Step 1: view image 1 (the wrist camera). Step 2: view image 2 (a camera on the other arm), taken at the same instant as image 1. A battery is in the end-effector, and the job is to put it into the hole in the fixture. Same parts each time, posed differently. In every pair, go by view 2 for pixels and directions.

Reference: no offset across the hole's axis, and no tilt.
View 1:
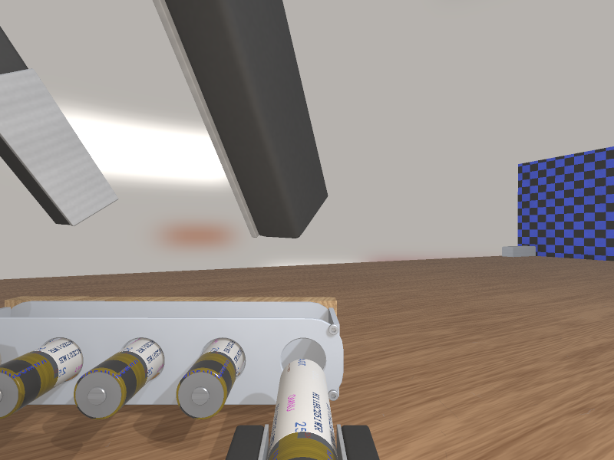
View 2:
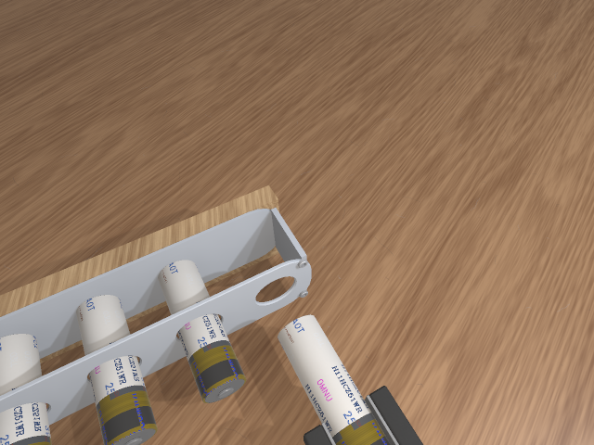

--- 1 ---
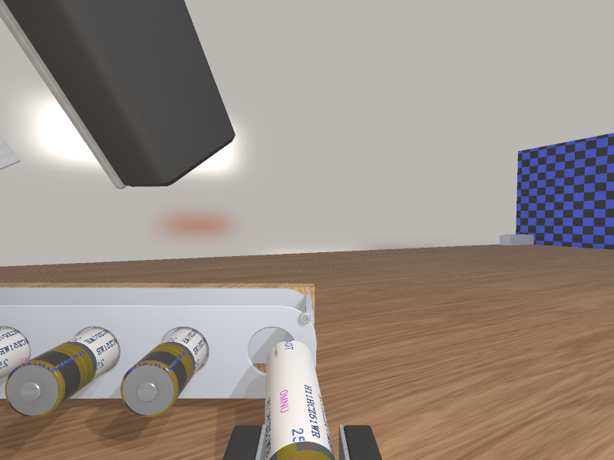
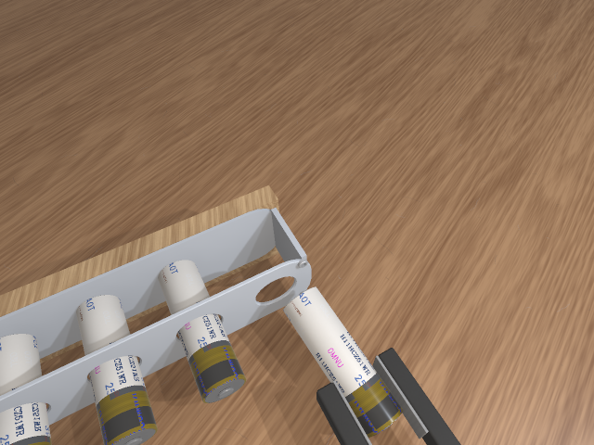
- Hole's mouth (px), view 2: (276, 291)
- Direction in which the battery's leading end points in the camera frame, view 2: [-0.56, -0.76, 0.33]

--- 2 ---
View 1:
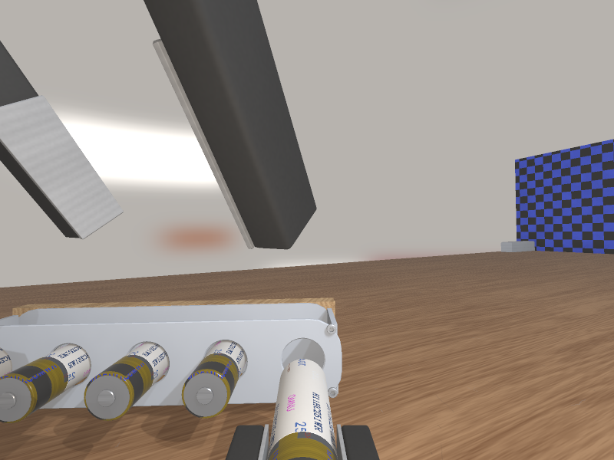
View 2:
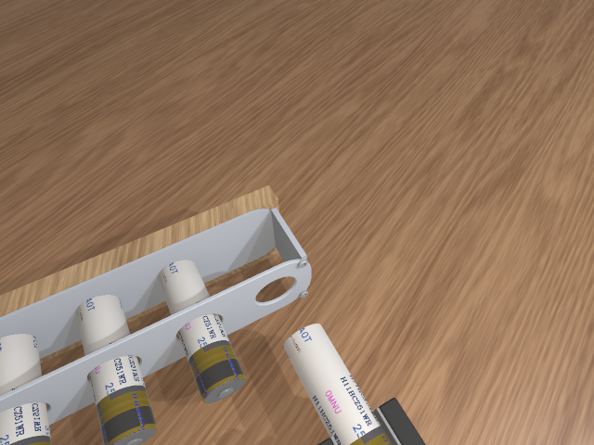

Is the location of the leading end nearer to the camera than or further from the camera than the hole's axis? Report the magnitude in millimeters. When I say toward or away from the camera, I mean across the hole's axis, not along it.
Nearer, 2.1 mm
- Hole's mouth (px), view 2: (276, 291)
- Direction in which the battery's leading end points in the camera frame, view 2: [-0.47, -0.71, 0.53]

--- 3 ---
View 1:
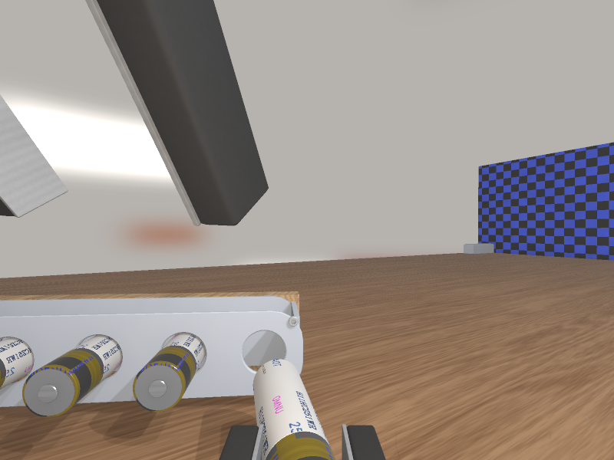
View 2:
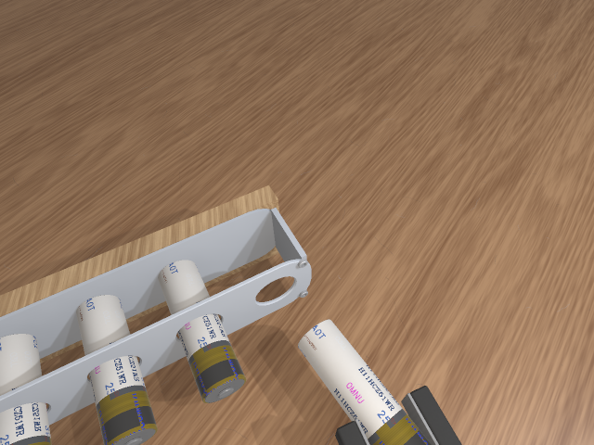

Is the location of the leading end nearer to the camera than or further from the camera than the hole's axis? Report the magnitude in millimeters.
Further, 3.2 mm
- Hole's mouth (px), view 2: (276, 291)
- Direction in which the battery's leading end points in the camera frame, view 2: [-0.58, -0.65, 0.49]

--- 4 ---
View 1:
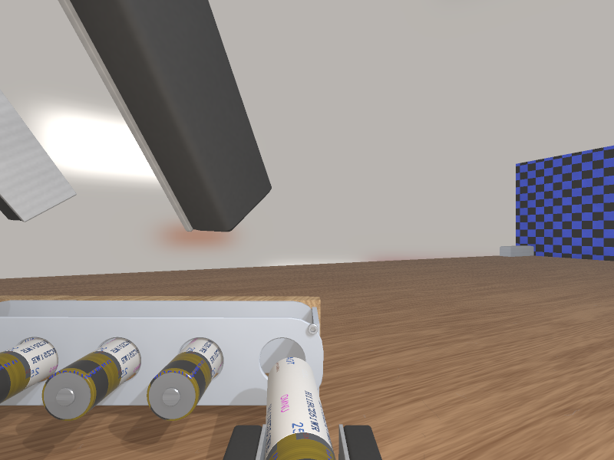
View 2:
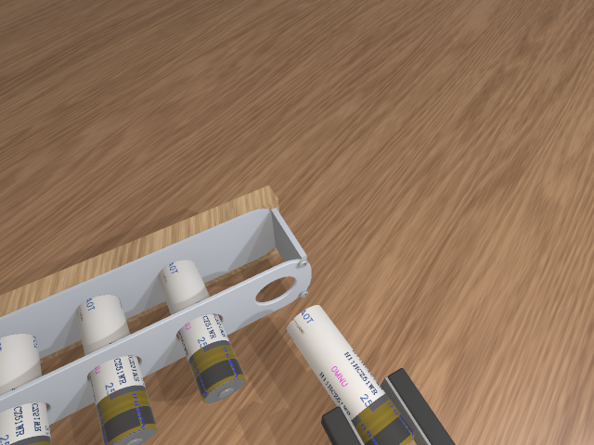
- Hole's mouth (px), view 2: (276, 291)
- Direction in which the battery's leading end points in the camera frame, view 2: [-0.56, -0.68, 0.48]

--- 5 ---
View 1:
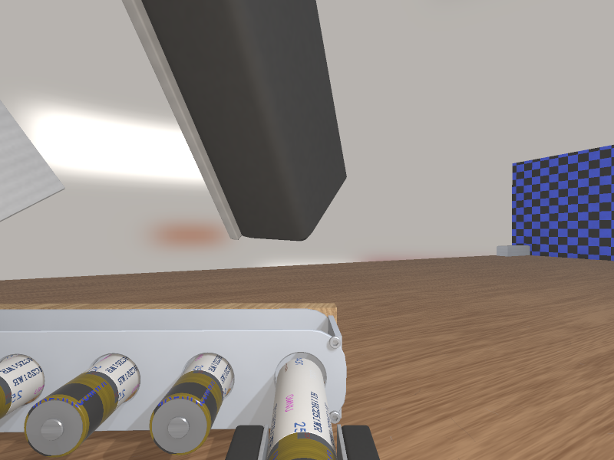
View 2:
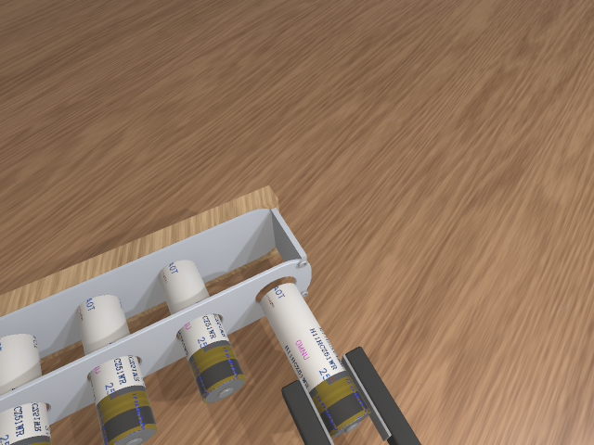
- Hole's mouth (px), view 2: (276, 291)
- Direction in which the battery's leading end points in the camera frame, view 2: [-0.47, -0.71, 0.52]
